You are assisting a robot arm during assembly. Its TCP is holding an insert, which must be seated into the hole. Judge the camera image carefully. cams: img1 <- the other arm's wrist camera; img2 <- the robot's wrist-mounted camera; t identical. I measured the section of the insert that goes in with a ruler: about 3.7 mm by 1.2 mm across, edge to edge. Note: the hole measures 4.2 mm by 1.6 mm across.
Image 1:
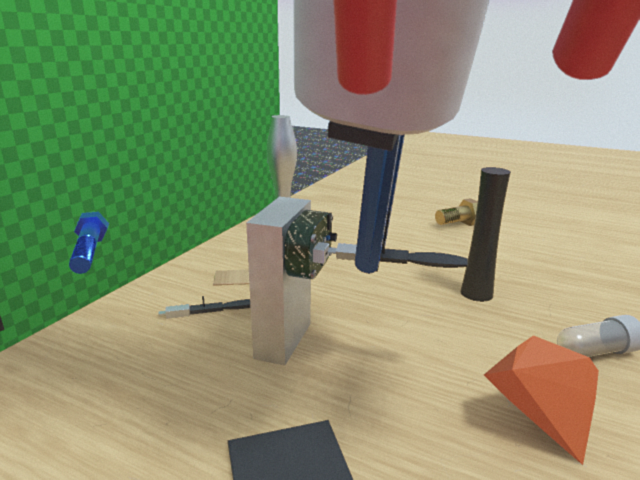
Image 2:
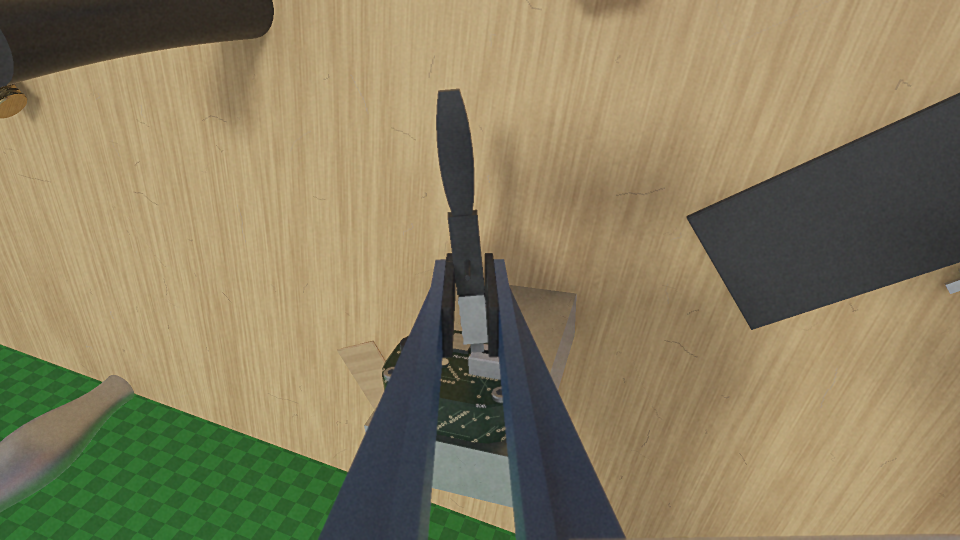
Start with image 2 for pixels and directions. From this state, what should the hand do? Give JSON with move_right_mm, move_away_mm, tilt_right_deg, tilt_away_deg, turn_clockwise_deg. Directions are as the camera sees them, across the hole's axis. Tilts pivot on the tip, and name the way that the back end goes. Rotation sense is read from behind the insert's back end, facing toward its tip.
{"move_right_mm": 3.4, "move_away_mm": -0.7, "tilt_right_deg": 2, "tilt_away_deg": 1, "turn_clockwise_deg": 19}
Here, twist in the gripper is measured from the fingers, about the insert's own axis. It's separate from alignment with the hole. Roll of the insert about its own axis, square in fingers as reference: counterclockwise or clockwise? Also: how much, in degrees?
Can't tell exactly from this view: somewhere between 8 deg clockwise and 22 deg counterclockwise. A closer look or another angle would help.
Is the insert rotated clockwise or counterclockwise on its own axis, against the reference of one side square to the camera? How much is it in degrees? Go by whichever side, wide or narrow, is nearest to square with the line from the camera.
Hard to tell from this view: probably between 11 deg clockwise and 18 deg counterclockwise. A closer look or another angle would help.
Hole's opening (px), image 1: (326, 253)
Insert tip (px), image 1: (328, 250)
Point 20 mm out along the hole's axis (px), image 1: (362, 258)
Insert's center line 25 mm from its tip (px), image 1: (373, 254)
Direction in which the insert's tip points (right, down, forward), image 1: [-0.96, -0.08, 0.26]
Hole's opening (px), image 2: (489, 352)
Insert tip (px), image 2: (477, 350)
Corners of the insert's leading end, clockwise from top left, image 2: (471, 350), (484, 349), (484, 351), (471, 352)
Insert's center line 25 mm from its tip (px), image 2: (469, 277)
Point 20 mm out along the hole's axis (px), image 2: (486, 293)
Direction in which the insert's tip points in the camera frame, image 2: [0.09, 0.86, 0.51]
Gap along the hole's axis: 0.02 cm
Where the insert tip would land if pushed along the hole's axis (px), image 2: (477, 351)
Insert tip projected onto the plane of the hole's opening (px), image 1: (328, 250)
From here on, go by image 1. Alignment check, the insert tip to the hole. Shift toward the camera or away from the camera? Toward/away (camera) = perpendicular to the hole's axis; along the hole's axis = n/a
Toward
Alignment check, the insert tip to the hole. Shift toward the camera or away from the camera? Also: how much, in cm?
0.29 cm toward
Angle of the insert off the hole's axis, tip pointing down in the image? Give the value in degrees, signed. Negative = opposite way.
+3
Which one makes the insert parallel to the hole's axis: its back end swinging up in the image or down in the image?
Down
